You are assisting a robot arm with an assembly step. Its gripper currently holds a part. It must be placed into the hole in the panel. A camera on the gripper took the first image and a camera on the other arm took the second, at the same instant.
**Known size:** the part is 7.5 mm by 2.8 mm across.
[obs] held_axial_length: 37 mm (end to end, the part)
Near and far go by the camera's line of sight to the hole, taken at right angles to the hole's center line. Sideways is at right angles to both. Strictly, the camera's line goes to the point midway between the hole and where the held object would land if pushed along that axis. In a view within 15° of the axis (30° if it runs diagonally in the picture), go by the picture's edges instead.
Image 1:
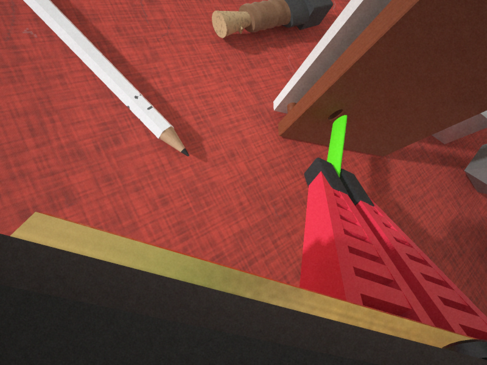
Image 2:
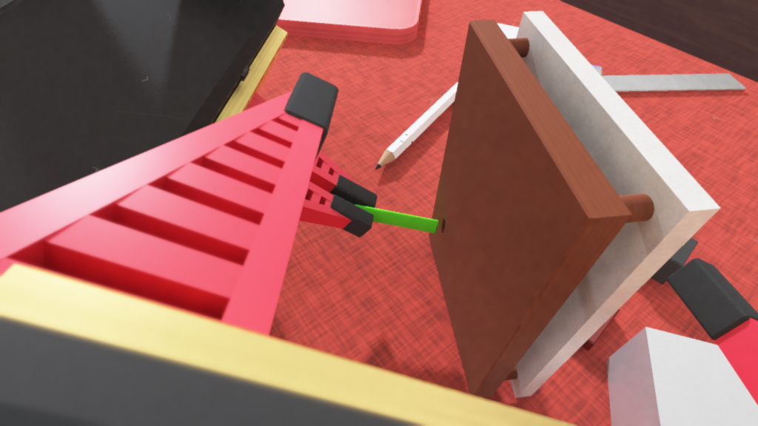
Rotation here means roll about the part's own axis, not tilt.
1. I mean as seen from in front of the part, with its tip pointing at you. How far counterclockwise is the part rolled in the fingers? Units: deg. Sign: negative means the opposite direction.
0
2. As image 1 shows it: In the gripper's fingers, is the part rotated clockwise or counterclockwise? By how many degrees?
0°
